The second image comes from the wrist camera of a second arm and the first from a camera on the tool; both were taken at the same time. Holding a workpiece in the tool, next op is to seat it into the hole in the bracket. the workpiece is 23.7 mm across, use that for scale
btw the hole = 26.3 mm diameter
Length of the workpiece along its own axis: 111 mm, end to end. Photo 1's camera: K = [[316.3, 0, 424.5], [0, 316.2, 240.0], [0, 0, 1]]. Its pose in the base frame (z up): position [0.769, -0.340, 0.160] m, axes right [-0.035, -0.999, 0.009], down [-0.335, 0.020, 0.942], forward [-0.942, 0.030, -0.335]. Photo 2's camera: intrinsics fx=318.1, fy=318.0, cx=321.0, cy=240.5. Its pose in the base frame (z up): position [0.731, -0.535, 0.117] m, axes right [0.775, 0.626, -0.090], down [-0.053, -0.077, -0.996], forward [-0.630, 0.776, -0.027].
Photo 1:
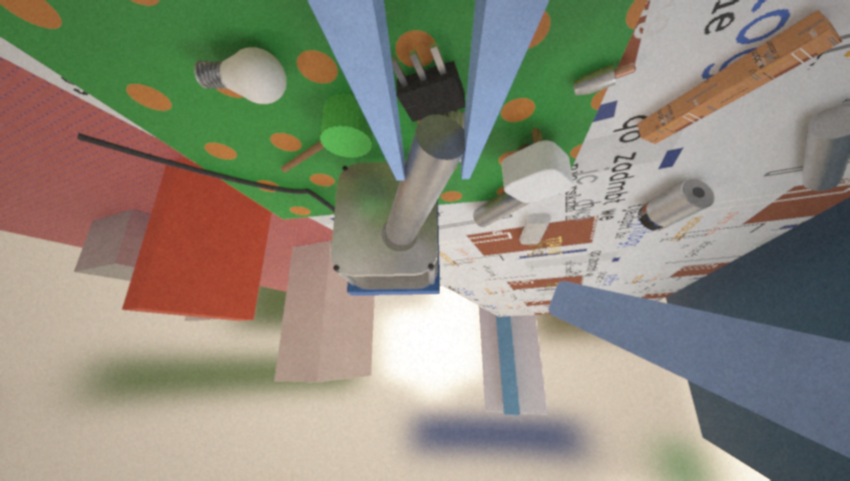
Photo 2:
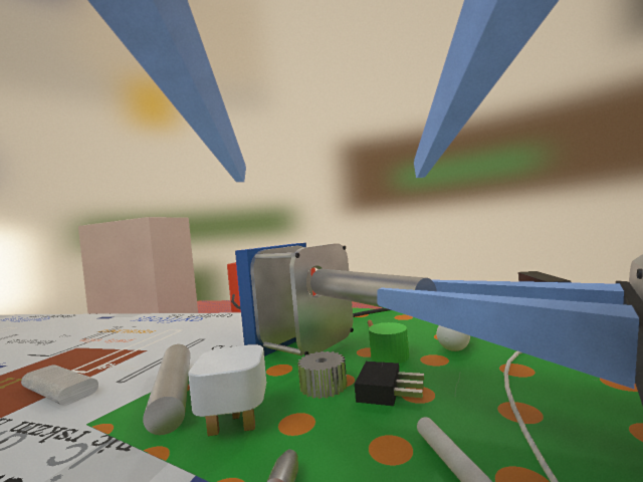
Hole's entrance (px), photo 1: (400, 233)
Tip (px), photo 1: (401, 230)
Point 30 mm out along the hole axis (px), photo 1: (395, 217)
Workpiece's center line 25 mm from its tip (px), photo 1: (407, 216)
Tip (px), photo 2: (321, 281)
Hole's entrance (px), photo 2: (316, 281)
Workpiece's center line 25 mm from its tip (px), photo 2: (338, 284)
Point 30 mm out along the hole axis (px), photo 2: (343, 282)
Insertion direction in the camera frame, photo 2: [-0.77, 0.05, 0.63]
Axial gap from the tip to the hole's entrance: 6.4 mm
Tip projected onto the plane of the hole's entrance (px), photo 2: (316, 281)
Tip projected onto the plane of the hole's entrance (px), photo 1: (402, 233)

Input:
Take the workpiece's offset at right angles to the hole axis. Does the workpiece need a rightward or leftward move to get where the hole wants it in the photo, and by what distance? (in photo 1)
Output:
Leftward, 1.2 mm

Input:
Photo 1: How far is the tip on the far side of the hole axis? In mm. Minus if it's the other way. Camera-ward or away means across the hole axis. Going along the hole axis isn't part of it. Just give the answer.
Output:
-0.5

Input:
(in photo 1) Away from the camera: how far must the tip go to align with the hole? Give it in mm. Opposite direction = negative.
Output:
+0.5

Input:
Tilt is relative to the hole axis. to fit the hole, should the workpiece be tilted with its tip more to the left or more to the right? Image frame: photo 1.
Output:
right

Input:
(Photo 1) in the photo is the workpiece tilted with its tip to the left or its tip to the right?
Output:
left

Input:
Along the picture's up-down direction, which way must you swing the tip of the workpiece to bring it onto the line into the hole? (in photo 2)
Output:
Downward

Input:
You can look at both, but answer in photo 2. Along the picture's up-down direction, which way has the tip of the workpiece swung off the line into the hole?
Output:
Upward
